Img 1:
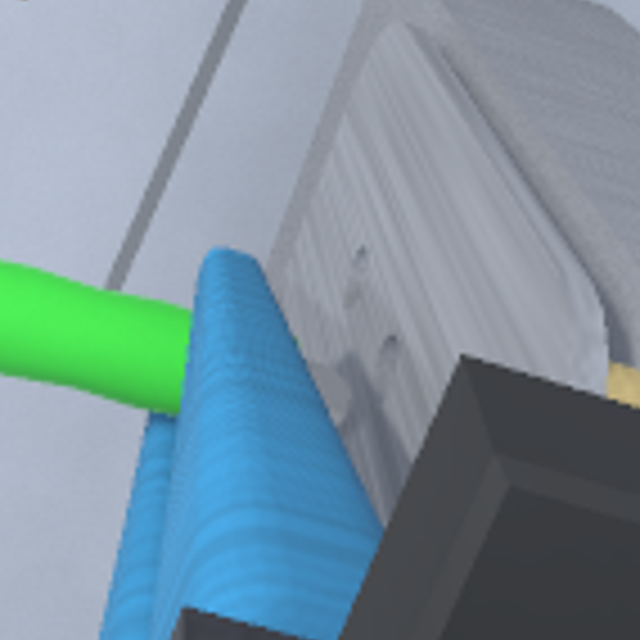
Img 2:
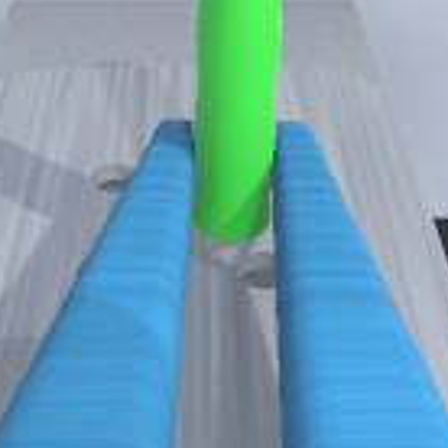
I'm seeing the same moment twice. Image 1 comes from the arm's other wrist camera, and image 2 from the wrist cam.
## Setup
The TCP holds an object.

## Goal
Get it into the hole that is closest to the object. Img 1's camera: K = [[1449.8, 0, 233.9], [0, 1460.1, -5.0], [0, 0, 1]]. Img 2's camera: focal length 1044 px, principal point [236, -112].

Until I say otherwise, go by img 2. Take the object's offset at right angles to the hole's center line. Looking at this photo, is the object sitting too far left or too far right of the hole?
It's sitting too far left.

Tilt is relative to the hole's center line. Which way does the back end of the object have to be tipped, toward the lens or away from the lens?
Away from the lens
